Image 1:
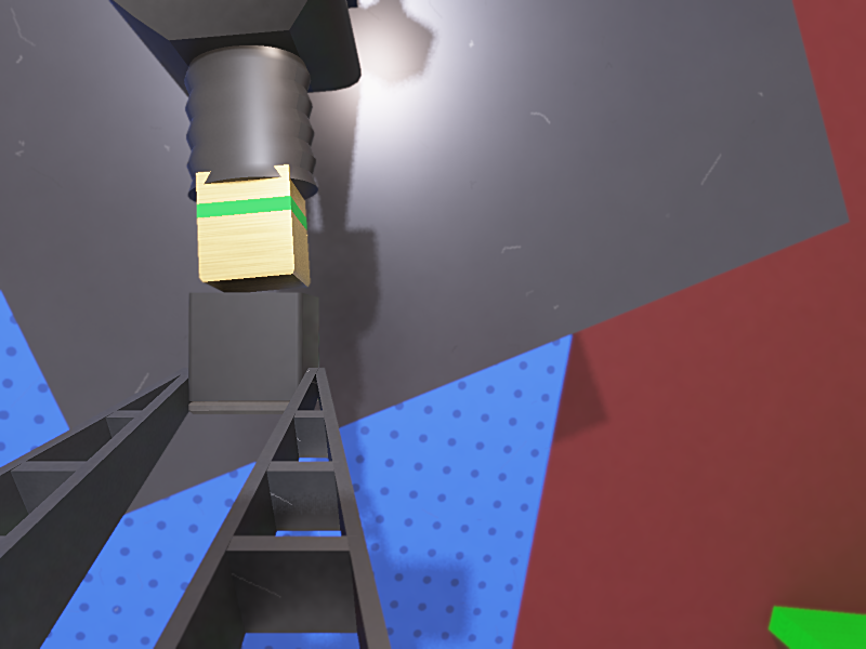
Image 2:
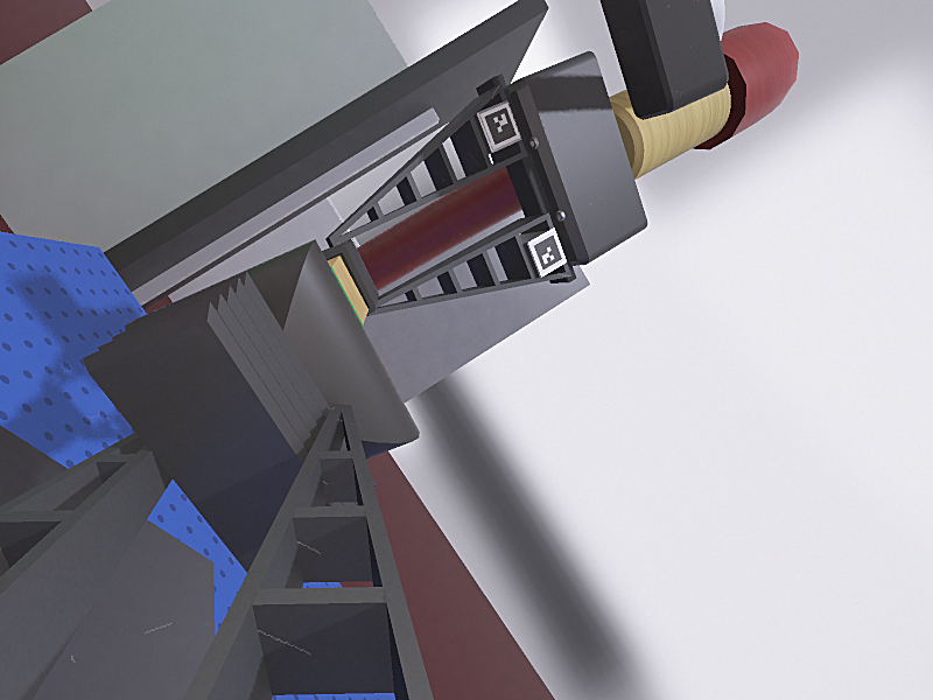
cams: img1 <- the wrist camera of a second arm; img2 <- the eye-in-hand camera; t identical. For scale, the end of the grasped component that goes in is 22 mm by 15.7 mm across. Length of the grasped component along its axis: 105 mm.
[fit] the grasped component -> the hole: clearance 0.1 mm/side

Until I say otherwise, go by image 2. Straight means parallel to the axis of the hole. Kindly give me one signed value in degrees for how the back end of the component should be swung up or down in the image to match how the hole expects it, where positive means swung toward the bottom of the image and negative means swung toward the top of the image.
-8°
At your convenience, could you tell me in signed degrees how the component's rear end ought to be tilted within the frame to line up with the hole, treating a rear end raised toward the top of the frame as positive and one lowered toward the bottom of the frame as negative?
+8°
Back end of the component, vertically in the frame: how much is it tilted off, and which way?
8°, down
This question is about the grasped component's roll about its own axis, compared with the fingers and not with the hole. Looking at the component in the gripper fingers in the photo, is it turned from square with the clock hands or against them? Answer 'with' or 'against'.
against
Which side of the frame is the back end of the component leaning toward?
Left
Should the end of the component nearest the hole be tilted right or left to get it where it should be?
left
